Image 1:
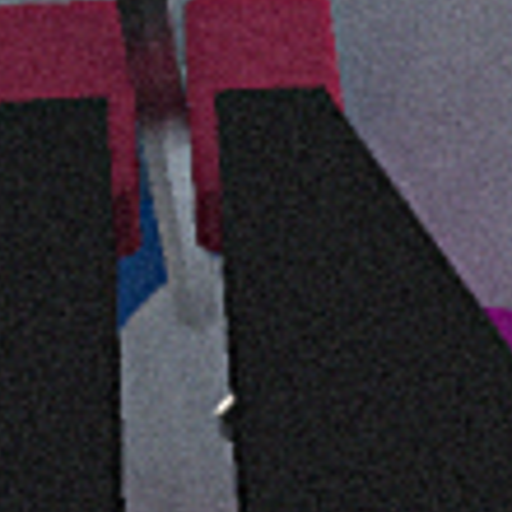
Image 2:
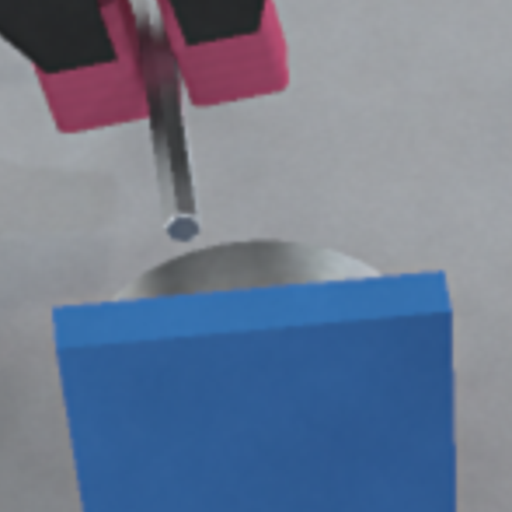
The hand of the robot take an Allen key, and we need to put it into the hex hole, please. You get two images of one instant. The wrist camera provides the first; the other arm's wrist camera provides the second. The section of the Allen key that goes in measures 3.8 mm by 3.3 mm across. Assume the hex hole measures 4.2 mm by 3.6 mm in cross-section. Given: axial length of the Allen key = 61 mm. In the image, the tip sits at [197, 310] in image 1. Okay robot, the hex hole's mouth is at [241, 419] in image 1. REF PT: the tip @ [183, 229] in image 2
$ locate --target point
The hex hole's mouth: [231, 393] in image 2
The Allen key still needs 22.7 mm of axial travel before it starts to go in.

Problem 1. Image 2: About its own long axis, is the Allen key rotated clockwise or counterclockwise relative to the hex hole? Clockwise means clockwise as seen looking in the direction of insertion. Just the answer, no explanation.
clockwise

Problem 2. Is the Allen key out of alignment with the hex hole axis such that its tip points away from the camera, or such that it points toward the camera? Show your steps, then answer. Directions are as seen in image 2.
Tip at [183, 229]
30 mm back along its center line: [156, 38]
If it were straight, that would be at [157, 28]
The difference has a component of 9.9 px away from the camera
At about 8.01 px/mm, that's 9.9 / 8.01 = 1.2 mm
Its rear end leans asin(1.2 / 30) = 2° that way, so its tip points toward the camera
Answer: toward

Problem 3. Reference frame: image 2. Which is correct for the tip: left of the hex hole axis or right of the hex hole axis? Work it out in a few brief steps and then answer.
Tip at [183, 229], hex hole at [231, 393]
Gap along the axis ≈ 22.7 mm
Pushed straight in, it lands at [205, 397]
Its miss has a component of 27.0 px left
Scale that way ≈ 10.89 px/mm
Offset = 27.0 / 10.89 = 2.5 mm
Answer: left
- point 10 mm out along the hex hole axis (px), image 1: [235, 371]
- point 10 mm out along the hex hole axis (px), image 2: [221, 317]
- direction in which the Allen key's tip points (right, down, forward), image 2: [0.19, 0.78, -0.60]
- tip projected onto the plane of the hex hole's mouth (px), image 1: [213, 424]

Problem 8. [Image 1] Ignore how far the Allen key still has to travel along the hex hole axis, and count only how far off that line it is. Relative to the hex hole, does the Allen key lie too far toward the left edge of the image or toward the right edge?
It lies too far toward the left edge.
